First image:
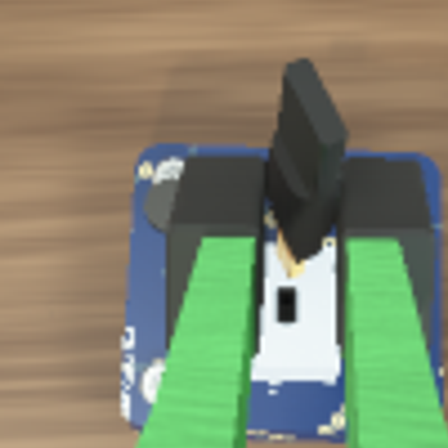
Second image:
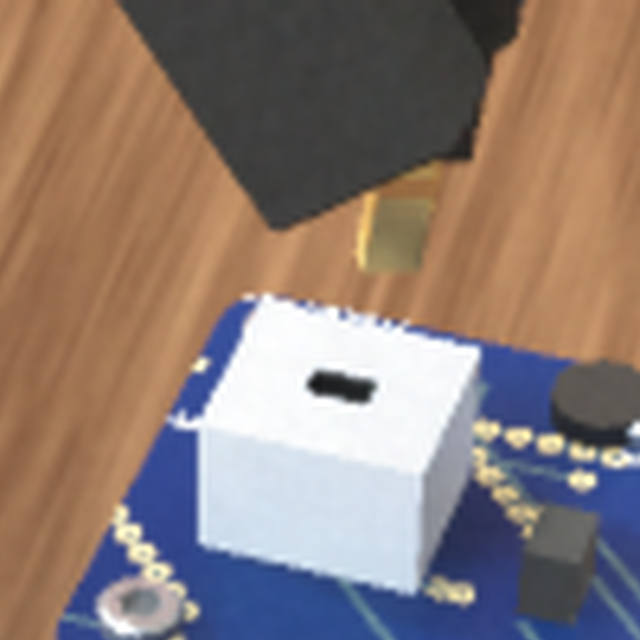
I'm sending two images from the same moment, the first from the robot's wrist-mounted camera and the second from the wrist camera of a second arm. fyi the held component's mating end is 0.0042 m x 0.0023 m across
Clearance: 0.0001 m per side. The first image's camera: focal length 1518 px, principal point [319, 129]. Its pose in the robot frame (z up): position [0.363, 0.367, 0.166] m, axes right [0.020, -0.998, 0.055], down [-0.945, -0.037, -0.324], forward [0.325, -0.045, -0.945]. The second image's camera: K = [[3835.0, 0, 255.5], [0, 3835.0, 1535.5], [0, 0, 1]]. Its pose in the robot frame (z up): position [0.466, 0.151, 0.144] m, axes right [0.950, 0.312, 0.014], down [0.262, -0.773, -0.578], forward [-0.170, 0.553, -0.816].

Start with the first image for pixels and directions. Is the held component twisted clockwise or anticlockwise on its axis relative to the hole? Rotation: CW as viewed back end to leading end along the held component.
anticlockwise
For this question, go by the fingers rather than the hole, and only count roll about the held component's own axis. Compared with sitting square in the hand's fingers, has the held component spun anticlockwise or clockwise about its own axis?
anticlockwise
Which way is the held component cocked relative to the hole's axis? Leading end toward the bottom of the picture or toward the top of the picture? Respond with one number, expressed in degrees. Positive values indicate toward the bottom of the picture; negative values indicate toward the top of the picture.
+8
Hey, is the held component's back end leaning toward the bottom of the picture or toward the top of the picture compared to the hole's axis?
up
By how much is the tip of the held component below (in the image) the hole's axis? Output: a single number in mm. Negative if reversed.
-2.9
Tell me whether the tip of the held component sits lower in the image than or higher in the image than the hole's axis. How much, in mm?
higher, 2.9 mm
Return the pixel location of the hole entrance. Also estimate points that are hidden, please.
[286, 305]
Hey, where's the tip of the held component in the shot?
[290, 262]
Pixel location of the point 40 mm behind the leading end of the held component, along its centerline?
[313, 115]
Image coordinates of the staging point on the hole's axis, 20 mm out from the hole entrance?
[292, 268]
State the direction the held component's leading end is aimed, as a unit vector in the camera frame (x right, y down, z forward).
[-0.08, 0.44, 0.89]
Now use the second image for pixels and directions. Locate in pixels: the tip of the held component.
[388, 261]
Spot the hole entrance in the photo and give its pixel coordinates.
[341, 386]
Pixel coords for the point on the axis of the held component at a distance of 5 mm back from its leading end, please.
[400, 200]
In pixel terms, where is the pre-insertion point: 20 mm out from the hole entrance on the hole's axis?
[350, 134]
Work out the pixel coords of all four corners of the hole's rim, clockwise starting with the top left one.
[315, 368], [377, 382], [366, 404], [304, 390]
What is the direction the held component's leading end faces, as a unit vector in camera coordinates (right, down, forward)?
[-0.13, 0.52, 0.84]
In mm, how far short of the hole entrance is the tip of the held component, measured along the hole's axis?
10.9 mm
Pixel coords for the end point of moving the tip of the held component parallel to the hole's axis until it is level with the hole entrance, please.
[381, 395]
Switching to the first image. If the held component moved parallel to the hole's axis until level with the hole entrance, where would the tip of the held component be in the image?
[287, 282]
